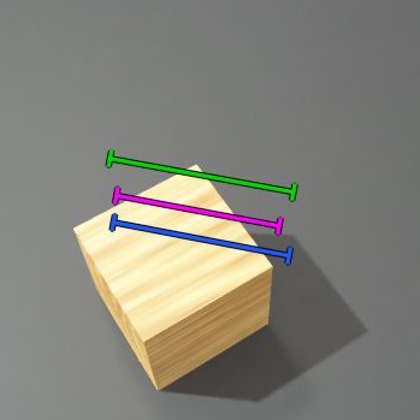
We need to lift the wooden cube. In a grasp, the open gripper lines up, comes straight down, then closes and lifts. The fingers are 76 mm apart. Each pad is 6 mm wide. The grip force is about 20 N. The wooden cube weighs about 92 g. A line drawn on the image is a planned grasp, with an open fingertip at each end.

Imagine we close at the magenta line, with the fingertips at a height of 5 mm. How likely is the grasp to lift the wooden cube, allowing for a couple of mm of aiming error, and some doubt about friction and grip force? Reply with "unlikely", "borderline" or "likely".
unlikely
